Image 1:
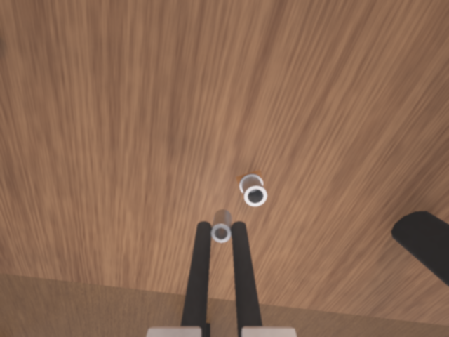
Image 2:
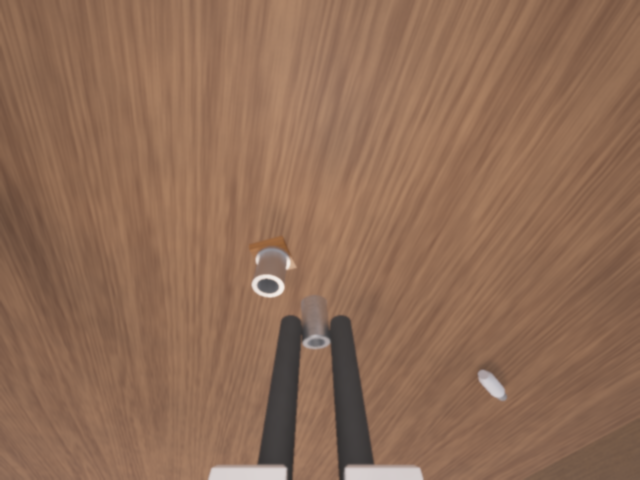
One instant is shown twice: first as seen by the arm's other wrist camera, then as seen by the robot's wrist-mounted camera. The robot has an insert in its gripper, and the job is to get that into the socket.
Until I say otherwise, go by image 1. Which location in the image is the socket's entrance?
[255, 196]

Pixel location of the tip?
[222, 217]

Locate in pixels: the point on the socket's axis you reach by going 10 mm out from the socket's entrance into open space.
[257, 201]

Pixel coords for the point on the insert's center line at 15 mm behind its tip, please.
[221, 227]

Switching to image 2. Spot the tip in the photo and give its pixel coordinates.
[313, 302]

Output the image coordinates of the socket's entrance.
[268, 286]

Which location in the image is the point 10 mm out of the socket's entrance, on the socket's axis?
[265, 298]

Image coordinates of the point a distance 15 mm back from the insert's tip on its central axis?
[315, 327]

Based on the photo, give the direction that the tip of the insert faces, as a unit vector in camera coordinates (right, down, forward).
[-0.06, -0.69, 0.72]

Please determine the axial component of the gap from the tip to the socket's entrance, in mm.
20.2

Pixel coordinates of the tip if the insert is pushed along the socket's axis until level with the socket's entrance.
[314, 276]

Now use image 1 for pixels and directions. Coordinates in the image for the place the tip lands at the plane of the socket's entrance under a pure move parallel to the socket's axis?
[222, 204]

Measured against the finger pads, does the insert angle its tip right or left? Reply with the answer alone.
right

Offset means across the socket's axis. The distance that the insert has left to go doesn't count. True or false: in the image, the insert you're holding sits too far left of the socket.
True

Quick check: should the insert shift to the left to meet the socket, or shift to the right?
It should shift to the right.

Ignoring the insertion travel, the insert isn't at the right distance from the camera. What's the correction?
Bring it closer to the camera.

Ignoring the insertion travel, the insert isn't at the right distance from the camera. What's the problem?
It's too far from the camera.

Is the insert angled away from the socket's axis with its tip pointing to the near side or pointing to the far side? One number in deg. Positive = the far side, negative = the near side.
7

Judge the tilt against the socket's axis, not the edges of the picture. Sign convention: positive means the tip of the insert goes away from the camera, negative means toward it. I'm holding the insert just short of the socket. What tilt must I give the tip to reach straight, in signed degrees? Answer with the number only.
-7

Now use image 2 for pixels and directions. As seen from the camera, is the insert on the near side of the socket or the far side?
near

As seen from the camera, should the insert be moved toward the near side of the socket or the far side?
far
